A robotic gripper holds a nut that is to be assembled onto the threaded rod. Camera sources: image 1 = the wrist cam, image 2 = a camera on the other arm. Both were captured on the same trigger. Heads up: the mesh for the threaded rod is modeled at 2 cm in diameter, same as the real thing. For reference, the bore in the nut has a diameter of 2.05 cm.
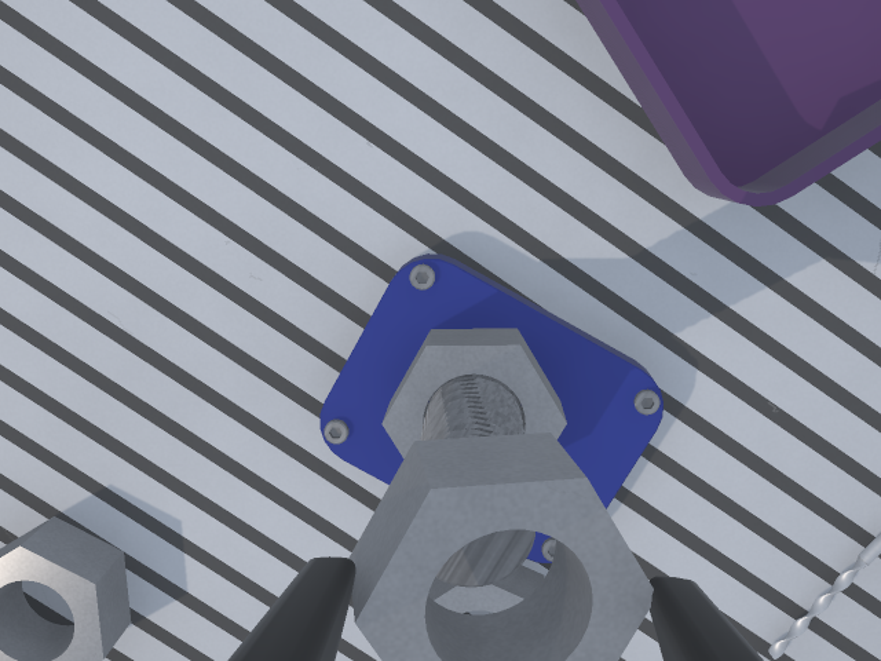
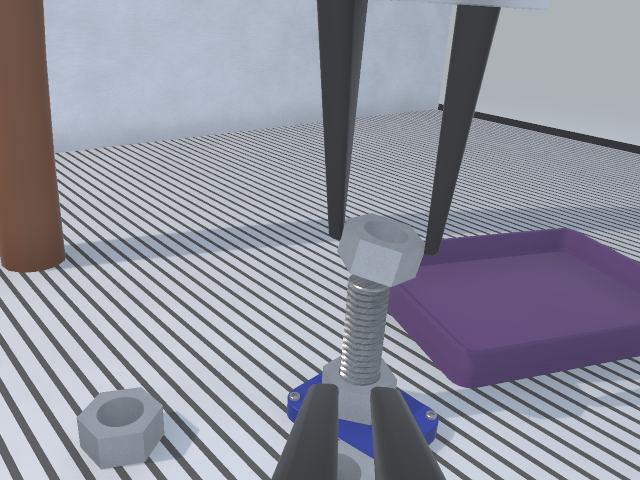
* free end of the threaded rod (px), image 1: [470, 528]
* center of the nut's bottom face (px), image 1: [483, 546]
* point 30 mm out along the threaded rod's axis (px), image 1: [466, 635]
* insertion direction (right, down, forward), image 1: [0.04, -0.20, 0.98]
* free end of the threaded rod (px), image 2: [369, 279]
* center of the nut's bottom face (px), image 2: [375, 264]
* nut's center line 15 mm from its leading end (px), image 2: [385, 235]
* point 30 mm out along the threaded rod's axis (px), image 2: [375, 218]
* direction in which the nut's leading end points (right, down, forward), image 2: [-0.24, 0.87, 0.43]
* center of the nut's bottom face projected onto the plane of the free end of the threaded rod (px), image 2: [373, 280]
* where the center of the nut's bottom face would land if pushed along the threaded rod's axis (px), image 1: [483, 524]
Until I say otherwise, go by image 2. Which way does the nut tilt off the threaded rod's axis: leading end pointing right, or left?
left
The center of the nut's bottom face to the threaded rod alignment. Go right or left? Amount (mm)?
left, 2.0 mm
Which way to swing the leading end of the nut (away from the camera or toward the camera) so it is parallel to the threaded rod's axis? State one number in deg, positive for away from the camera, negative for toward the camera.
-2
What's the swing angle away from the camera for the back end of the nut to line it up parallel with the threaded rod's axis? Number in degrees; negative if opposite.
2
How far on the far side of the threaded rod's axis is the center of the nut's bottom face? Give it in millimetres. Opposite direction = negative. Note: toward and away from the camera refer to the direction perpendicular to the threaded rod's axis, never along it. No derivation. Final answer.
0.4
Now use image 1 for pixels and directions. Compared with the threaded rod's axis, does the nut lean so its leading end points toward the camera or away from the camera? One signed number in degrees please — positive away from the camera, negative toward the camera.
-1
